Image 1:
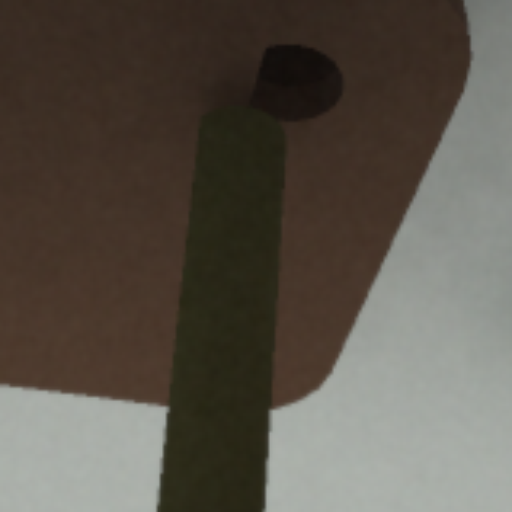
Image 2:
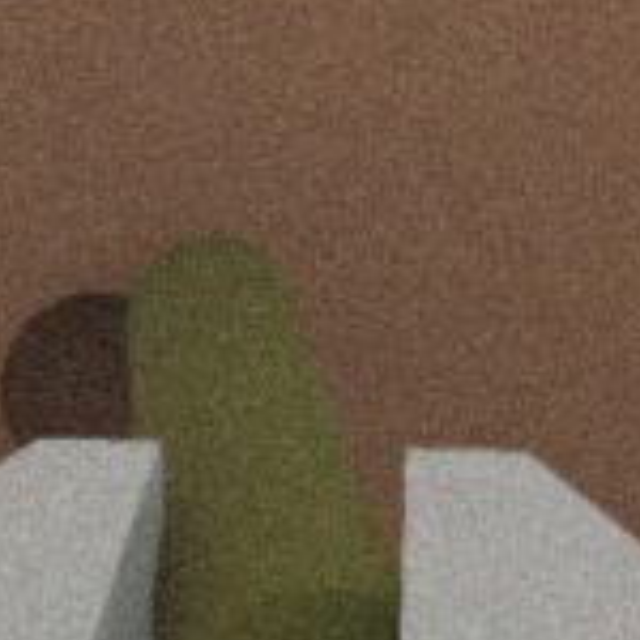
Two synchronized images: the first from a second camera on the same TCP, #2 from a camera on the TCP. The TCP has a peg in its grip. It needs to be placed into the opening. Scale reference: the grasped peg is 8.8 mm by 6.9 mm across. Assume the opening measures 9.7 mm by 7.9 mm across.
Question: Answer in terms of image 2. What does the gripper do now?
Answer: Roll the peg 28 deg clockwise, as seen from its tail end. Move the peg 5.8 mm left and 3.5 mm toward the bottom of the picture. Then guide it straight in.
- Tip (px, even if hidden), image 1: [238, 136]
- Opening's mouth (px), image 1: [289, 83]
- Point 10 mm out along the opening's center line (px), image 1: [286, 163]
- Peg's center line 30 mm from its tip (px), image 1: [215, 404]
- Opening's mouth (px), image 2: [97, 388]
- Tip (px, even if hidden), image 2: [214, 321]
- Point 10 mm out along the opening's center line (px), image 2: [97, 425]
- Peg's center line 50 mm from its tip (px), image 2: [285, 597]
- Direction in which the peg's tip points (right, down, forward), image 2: [-0.10, 0.02, 0.99]
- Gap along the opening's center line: 2.0 mm
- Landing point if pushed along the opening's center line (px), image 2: [213, 315]
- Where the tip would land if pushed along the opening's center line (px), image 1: [239, 121]
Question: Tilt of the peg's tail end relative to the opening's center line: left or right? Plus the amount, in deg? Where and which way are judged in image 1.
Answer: Left, 1 deg
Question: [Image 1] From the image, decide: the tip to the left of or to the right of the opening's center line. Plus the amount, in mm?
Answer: Left, 4.3 mm
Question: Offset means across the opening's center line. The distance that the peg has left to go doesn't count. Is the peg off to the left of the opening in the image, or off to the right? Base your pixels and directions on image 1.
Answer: It's off to the left.
